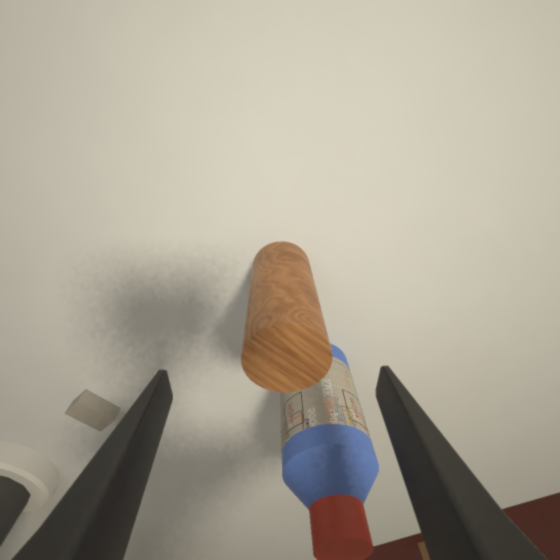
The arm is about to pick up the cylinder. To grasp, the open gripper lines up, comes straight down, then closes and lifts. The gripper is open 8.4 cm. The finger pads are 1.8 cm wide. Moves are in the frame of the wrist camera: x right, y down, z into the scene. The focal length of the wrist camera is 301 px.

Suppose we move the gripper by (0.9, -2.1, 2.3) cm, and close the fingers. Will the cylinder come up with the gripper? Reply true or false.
true
